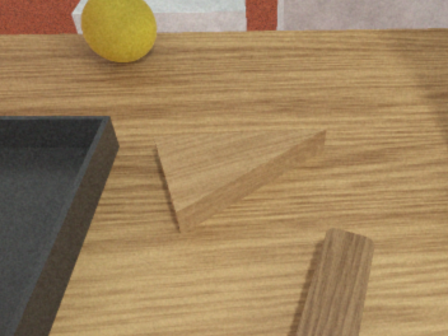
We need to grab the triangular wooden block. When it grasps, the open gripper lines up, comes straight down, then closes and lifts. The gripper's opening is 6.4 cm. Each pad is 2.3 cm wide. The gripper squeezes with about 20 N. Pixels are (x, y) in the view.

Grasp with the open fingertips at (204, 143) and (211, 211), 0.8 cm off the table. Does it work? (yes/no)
no
